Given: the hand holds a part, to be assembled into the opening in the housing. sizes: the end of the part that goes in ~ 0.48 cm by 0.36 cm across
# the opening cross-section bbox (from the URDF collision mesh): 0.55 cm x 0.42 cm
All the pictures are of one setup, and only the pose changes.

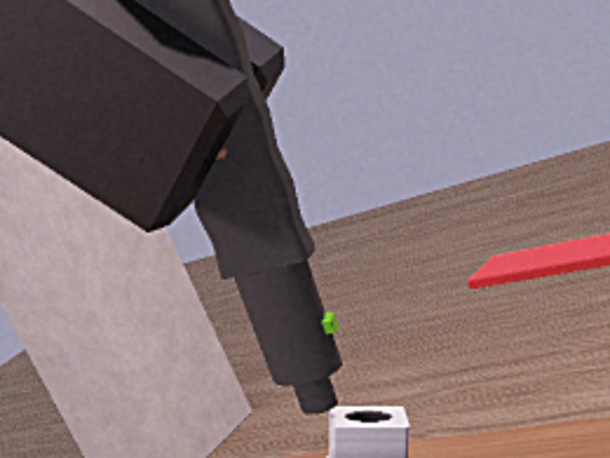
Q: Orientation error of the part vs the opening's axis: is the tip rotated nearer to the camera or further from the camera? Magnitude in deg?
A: 9° further

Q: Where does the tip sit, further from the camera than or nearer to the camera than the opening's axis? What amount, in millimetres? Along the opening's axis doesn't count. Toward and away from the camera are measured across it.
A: 1 mm further

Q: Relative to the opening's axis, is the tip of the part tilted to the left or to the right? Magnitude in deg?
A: 18° right
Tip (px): (320, 407)
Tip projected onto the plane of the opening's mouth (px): (320, 413)
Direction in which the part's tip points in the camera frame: [0.31, 0.85, 0.43]

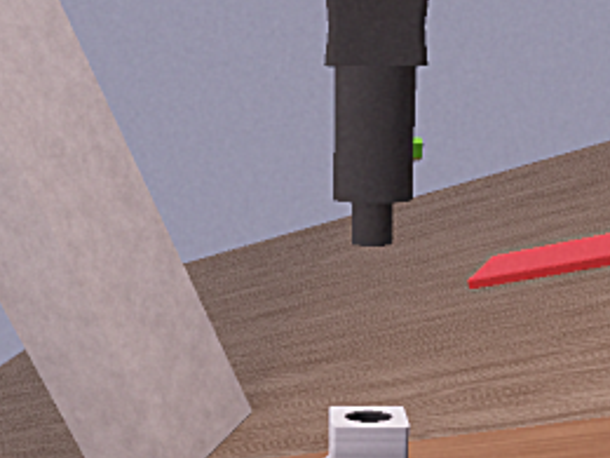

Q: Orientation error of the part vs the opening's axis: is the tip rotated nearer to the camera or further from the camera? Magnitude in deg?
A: 0°

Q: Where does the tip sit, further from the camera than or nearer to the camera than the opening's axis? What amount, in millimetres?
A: 0 mm

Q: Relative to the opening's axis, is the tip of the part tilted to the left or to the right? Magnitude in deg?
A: 0°
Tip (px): (371, 244)
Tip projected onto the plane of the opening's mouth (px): (368, 416)
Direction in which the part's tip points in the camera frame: [0.00, 0.95, 0.31]

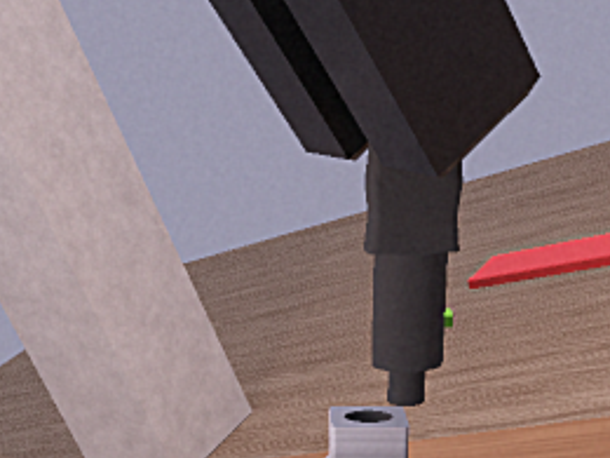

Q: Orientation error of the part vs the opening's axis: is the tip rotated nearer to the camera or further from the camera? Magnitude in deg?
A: 3° further

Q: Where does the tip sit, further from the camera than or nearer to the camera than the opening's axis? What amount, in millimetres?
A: 6 mm further

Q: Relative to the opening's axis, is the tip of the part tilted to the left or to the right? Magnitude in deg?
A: 0°
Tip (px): (405, 401)
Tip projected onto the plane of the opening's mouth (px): (405, 403)
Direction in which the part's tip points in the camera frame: [0.00, 0.93, 0.36]

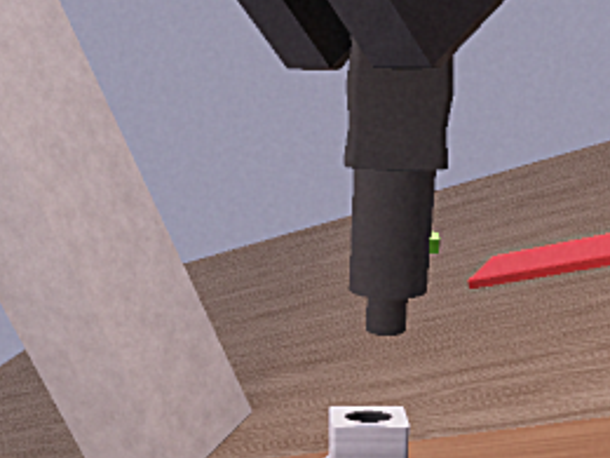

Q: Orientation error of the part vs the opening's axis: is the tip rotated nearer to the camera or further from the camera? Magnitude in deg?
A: 9° further

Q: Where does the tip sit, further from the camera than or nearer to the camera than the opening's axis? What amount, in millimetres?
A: 1 mm nearer

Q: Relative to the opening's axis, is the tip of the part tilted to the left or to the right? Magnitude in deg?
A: 2° left
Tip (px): (385, 330)
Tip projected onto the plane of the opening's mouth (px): (383, 420)
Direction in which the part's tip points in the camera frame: [-0.02, 0.89, 0.45]

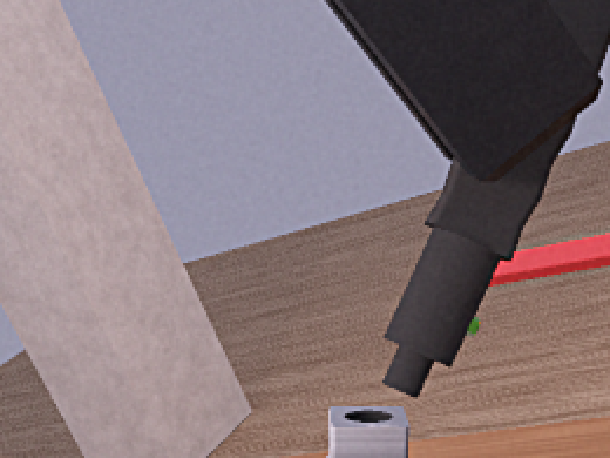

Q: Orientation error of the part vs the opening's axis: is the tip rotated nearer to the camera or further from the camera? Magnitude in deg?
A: 14° nearer

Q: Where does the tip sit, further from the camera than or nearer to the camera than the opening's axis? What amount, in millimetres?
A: 0 mm

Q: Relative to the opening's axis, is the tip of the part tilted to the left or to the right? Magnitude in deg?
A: 23° left
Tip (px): (399, 390)
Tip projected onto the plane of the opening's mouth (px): (399, 415)
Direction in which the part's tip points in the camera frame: [-0.41, 0.91, 0.10]

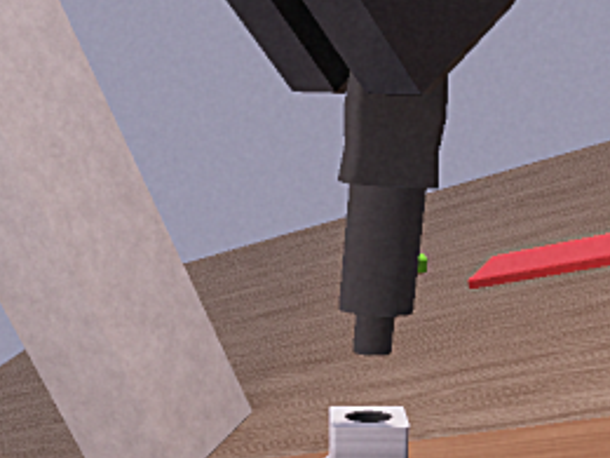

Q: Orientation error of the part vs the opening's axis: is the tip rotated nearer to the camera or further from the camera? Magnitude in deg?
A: 1° nearer

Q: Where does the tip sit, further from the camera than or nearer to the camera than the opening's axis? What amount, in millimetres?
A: 1 mm nearer

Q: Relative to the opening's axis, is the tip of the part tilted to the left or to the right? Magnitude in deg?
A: 4° left
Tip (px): (371, 352)
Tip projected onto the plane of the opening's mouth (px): (370, 420)
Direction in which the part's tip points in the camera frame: [-0.08, 0.95, 0.29]

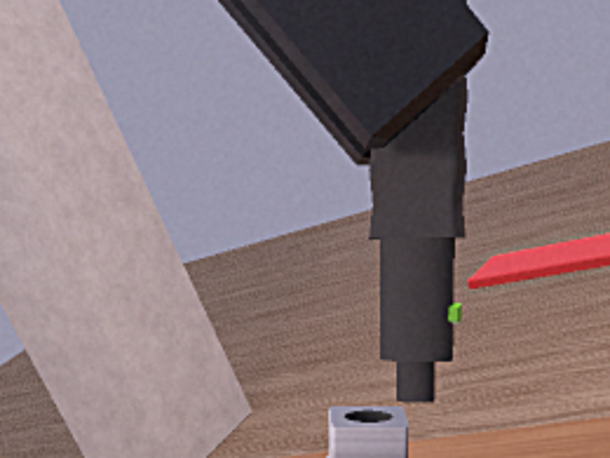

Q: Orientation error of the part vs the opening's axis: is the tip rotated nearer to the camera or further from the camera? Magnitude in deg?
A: 11° nearer

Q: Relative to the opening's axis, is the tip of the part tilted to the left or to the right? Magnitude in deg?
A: 1° right
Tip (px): (415, 401)
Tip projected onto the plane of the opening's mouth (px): (415, 417)
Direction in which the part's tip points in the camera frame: [0.01, 0.99, 0.13]
